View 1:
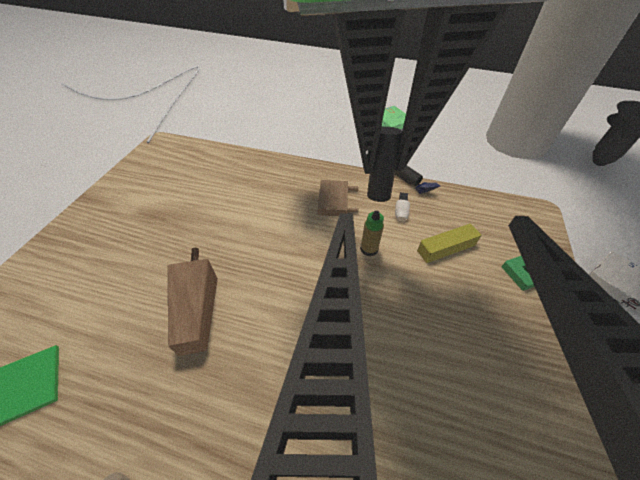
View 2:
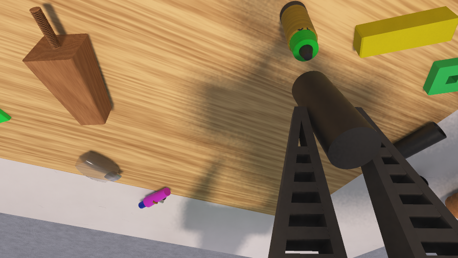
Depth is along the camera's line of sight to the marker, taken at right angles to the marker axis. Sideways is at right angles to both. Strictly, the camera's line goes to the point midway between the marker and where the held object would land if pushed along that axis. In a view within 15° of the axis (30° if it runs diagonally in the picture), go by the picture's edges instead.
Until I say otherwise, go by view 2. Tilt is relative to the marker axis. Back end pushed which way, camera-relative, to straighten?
Away from the camera.
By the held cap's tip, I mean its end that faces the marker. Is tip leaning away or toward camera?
away
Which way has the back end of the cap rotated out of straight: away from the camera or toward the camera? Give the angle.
Toward the camera, 12°
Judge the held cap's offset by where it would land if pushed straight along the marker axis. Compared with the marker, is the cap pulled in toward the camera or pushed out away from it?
Pushed out
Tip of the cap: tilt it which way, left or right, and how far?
9° to the right
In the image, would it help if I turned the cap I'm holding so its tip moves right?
Yes
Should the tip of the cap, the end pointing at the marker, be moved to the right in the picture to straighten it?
Yes
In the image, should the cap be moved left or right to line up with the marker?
Right
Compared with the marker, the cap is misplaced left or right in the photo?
Left
